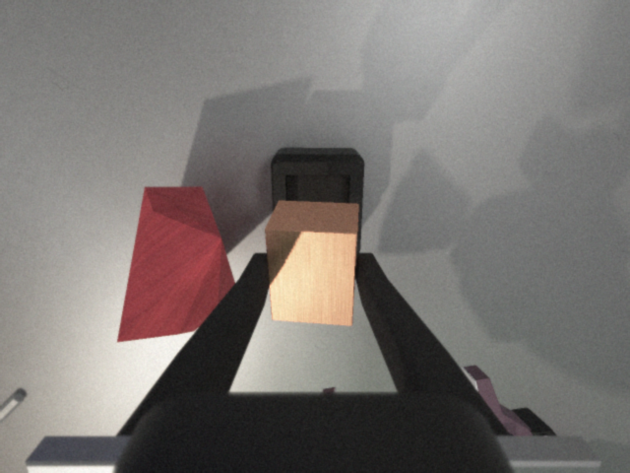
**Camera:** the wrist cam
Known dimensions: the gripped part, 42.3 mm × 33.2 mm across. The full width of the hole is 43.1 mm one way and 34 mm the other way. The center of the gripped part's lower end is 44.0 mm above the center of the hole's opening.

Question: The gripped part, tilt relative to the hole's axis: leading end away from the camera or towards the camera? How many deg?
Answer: Towards, 9 degrees
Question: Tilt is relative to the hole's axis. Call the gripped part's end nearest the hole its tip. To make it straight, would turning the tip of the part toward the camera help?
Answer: No
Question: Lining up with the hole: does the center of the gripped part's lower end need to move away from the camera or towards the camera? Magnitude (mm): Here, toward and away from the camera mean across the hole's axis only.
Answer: Towards, 2 mm
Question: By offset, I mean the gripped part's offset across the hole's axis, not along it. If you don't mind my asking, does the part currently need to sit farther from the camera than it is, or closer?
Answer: closer
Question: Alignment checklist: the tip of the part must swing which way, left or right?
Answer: left
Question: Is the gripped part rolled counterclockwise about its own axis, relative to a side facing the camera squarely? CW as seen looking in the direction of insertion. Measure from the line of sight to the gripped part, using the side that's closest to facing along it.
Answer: Yes
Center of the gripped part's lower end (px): (318, 246)
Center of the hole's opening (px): (317, 214)
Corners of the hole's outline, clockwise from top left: (285, 174), (350, 175), (347, 251), (287, 251)
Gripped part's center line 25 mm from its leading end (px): (311, 278)
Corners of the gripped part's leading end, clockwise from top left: (279, 200), (359, 203), (354, 288), (283, 283)
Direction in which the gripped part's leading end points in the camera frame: [0.12, -0.49, 0.86]
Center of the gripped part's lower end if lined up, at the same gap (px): (318, 242)
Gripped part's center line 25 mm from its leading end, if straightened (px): (319, 269)
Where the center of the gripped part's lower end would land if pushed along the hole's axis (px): (317, 217)
